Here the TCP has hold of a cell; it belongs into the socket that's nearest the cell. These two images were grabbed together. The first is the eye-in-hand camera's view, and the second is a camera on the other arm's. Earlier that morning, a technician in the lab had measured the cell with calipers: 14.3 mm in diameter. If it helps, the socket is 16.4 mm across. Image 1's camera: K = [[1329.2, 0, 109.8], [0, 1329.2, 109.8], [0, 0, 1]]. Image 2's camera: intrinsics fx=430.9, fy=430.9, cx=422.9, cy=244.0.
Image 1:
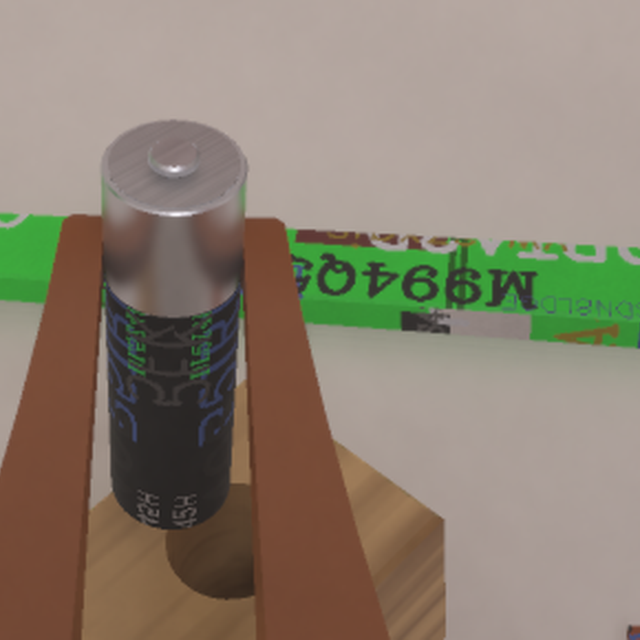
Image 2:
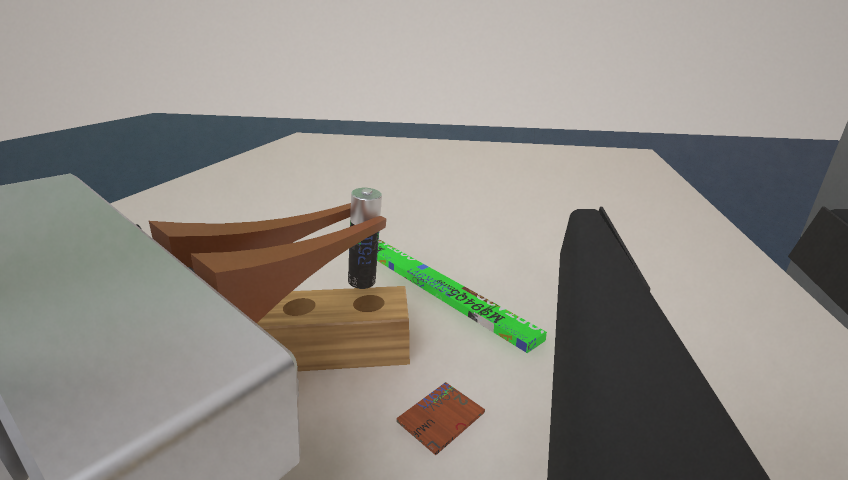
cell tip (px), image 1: (170, 480)
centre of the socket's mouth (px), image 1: (231, 539)
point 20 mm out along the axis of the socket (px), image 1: (212, 437)
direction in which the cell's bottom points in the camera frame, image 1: [0.02, 0.79, 0.62]
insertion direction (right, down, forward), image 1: [0.16, 0.77, 0.61]
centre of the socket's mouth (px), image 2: (368, 303)
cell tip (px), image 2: (361, 281)
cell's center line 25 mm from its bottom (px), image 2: (364, 239)
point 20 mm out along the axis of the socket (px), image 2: (366, 269)
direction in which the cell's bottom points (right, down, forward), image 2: [-0.12, 0.86, 0.49]
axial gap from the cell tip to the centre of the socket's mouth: 10 mm
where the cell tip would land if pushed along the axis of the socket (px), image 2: (362, 297)
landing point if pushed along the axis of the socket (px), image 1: (181, 529)

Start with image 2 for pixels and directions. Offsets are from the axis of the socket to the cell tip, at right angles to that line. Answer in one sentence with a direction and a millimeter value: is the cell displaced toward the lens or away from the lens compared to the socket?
It is displaced 6 mm away from the lens.

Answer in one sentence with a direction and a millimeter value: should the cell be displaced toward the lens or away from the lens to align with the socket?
It should be displaced 6 mm toward the lens.

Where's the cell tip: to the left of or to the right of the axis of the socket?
left

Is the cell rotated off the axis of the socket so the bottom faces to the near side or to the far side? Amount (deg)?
6 deg to the far side

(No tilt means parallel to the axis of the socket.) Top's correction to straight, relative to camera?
6° away from the camera.
